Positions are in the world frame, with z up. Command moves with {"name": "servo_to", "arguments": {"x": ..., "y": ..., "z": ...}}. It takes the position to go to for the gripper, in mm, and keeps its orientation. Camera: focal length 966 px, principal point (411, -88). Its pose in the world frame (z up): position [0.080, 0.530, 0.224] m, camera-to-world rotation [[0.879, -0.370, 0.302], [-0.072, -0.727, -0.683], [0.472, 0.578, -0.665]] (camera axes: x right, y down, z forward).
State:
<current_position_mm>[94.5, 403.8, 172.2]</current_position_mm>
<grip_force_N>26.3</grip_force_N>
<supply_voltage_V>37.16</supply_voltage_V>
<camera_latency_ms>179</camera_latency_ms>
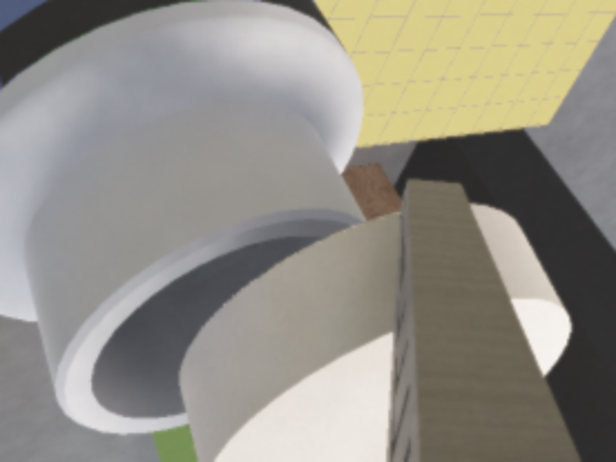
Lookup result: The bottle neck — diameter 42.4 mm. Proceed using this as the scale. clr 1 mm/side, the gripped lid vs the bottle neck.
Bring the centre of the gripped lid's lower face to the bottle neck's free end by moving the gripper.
{"name": "servo_to", "arguments": {"x": 78.9, "y": 408.9, "z": 168.1}}

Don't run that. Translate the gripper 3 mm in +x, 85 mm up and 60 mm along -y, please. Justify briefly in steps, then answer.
Now at [94.5, 403.8, 172.2]
Move by [3.0, -60.0, 85.0]
x: 94.5 + 3.0 = 97.5
y: 403.8 - 60.0 = 343.8
z: 172.2 + 85.0 = 257.2
Answer: {"name": "servo_to", "arguments": {"x": 97.5, "y": 343.8, "z": 257.2}}
